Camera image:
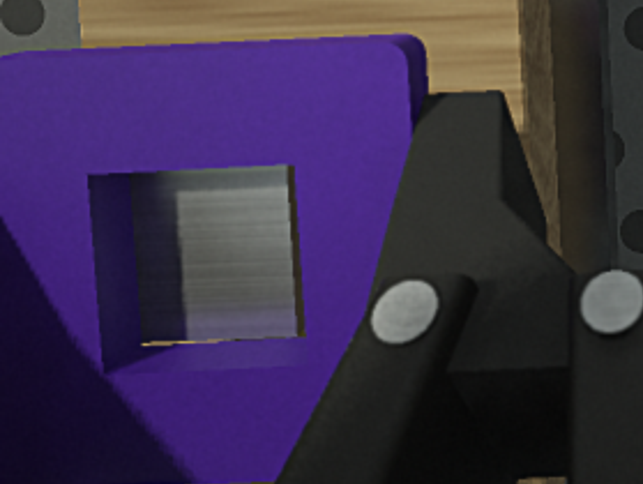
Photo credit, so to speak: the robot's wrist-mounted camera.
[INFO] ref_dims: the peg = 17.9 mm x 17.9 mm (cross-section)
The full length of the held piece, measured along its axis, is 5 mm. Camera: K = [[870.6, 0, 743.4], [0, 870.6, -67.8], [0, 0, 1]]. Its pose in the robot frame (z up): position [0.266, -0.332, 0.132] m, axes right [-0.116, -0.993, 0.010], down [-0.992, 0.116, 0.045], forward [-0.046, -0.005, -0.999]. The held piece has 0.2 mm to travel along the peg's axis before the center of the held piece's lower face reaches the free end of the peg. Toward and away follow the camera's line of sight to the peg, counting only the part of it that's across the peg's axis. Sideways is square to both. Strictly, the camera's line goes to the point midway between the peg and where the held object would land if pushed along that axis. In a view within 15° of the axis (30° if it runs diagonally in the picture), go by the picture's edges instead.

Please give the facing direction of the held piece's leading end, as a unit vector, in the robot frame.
[0.00, 0.00, -1.00]
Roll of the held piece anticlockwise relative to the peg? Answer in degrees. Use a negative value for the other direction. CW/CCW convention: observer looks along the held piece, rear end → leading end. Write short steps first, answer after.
Across its leading end, its midline runs from (216, 41) to (246, 447)
Matched to the peg, that would run from (218, 41) to (244, 447)
So it's rolled about 0°
Answer: 0
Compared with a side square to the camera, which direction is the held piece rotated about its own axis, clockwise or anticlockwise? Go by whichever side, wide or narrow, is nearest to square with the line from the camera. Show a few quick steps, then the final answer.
Across its leading end, its midline runs from (216, 41) to (246, 447)
Square to the camera, that would run from (106, 79) to (355, 410)
So it's rolled about 33° clockwise
Answer: Clockwise
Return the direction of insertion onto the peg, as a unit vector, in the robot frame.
[0.00, 0.00, -1.00]
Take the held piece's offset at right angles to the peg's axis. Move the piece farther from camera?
Yes
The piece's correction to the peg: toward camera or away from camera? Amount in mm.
Away from camera, 3.0 mm.
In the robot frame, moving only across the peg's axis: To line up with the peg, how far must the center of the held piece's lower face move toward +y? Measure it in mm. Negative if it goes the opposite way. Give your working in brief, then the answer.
Move toward the bottom of the picture ≈ -1.5 mm, along [-0.89, -0.46, 0.00]
Move further from the camera ≈ 3.0 mm, along [-0.46, 0.89, 0.00]
y: -1.5 × -0.46 + 3.0 × 0.89 = 3.4 mm
Answer: +3.4
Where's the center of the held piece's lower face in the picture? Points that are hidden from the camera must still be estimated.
(231, 246)
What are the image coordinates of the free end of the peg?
(199, 250)
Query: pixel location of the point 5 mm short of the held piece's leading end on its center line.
(200, 269)
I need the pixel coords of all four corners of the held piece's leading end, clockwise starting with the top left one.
(6, 51), (426, 32), (451, 436), (40, 458)
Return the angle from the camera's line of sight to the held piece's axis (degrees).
35°
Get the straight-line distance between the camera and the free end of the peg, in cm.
10.5 cm
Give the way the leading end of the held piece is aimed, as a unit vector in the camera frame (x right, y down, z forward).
[-0.01, -0.04, 1.00]
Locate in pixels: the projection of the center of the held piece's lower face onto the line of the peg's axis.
(197, 251)
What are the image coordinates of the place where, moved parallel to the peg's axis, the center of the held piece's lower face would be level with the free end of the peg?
(233, 245)
